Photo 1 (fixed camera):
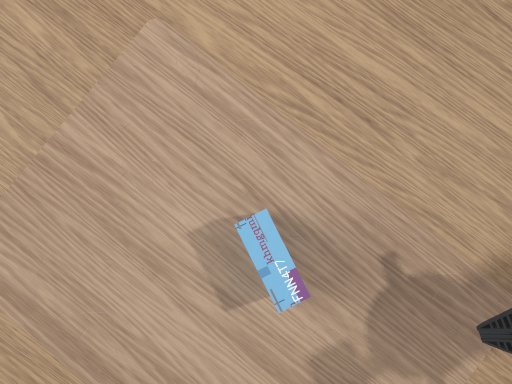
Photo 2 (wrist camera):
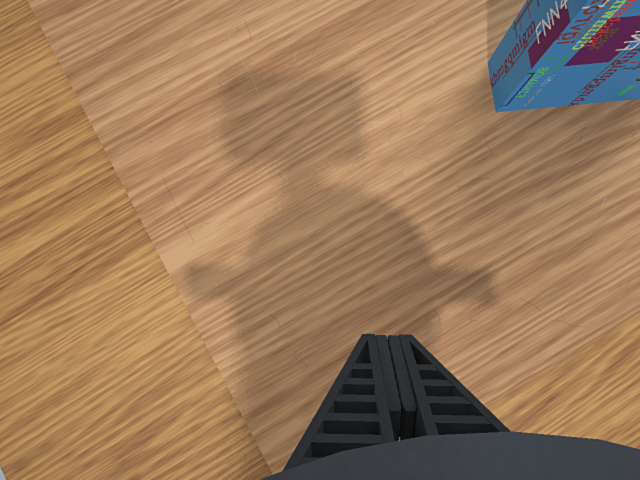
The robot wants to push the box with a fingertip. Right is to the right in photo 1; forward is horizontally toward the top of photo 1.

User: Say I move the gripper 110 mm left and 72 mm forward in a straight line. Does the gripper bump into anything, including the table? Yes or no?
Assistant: No
